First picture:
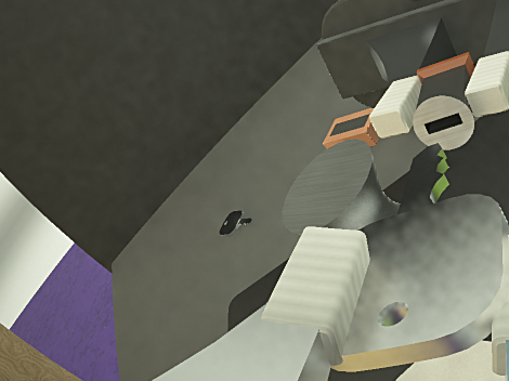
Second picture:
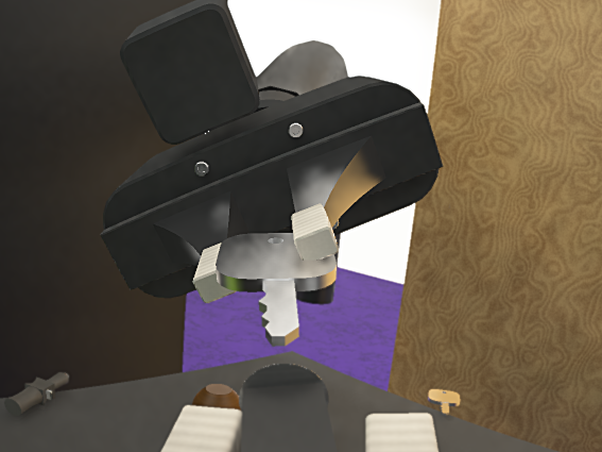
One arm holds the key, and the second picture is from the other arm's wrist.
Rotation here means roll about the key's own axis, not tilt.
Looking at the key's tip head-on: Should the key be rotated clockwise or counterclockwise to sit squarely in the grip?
Counterclockwise

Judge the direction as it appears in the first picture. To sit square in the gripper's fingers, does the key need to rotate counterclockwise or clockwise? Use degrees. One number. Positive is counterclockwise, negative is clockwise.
-22.0
